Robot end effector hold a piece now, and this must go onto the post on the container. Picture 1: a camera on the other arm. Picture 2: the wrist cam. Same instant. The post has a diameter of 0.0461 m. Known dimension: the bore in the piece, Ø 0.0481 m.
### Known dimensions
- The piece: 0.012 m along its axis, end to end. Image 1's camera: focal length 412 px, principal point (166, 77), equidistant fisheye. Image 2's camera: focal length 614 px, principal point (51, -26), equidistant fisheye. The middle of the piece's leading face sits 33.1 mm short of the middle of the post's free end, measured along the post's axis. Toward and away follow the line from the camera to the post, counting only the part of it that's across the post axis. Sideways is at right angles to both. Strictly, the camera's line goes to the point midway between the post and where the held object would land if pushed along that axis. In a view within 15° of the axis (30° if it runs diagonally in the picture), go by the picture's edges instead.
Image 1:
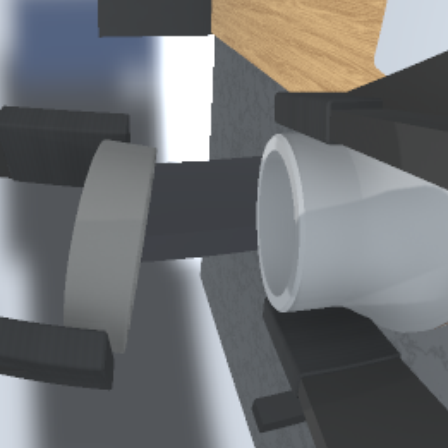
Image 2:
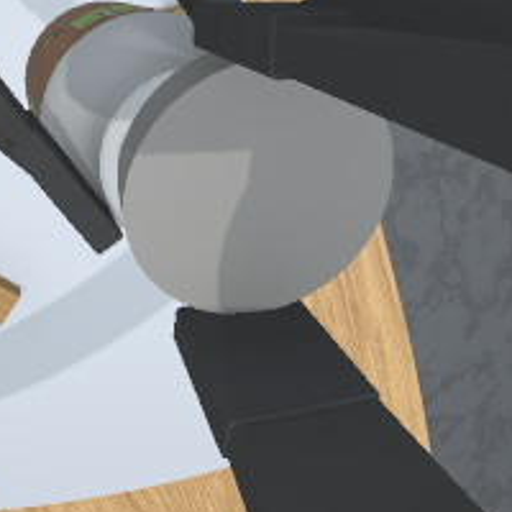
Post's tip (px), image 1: (273, 223)
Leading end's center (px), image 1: (141, 250)
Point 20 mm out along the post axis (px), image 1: (195, 226)
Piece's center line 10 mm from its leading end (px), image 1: (99, 243)
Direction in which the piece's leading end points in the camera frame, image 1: [0.99, 0.15, -0.02]
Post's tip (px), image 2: (193, 159)
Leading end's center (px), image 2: (247, 170)
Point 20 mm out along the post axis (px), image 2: (222, 184)
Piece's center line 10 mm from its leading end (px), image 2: (263, 191)
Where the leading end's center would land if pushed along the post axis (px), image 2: (193, 130)
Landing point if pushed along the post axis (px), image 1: (278, 247)
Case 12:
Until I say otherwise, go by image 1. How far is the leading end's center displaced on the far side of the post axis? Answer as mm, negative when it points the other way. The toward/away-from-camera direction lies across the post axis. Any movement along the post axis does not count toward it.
-3.9
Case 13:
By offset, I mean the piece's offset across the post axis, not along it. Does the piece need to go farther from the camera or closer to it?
Farther from the camera, by 3.9 mm.
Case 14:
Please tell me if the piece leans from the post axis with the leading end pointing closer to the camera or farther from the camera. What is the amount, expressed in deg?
Farther, 3.3°
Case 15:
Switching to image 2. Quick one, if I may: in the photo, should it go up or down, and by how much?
Down, 7.4 mm
